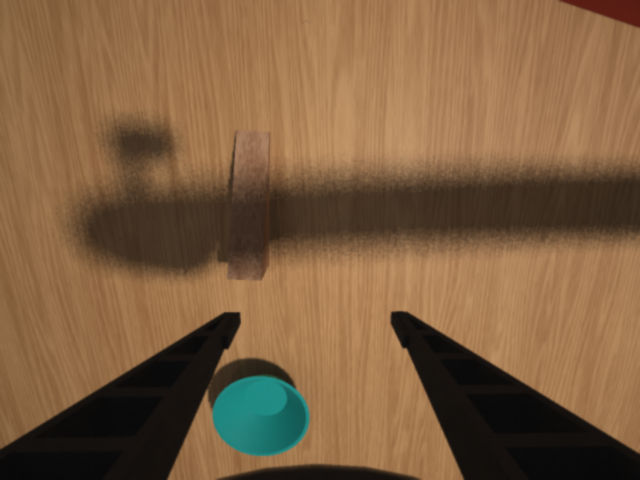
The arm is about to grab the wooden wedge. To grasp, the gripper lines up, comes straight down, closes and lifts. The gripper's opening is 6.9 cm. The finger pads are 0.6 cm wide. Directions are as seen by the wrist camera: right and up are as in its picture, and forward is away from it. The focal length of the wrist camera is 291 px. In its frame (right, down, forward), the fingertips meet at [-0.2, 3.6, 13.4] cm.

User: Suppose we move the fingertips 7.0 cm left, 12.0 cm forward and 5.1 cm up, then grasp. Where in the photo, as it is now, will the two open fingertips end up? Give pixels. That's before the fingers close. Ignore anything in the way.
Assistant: [198, 222] and [277, 222]

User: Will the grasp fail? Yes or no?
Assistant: No

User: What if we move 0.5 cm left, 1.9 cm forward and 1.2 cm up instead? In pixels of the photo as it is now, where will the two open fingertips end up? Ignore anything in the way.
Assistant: [240, 285] and [371, 285]

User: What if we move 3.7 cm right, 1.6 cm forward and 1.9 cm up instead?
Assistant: [321, 273] and [454, 272]
